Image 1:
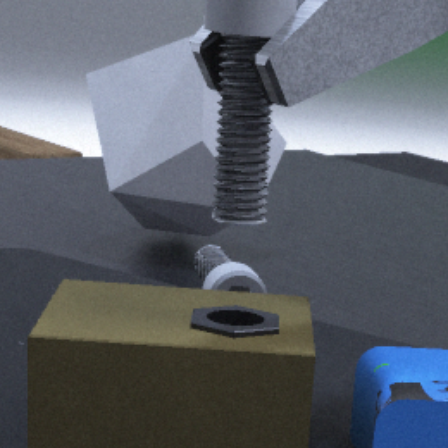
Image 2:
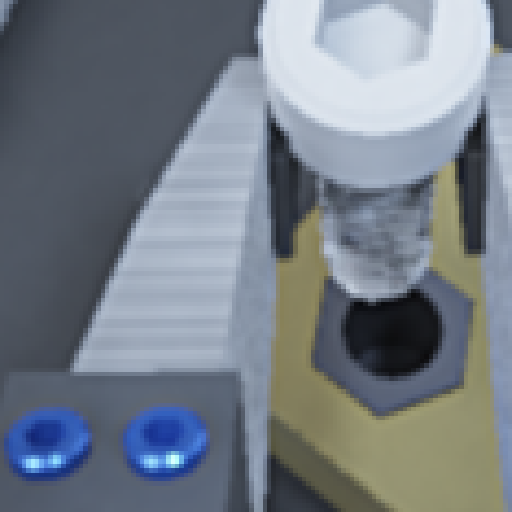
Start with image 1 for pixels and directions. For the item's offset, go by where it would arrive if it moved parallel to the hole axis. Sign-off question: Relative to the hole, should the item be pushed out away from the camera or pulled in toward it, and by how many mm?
Out away from the camera, 4 mm
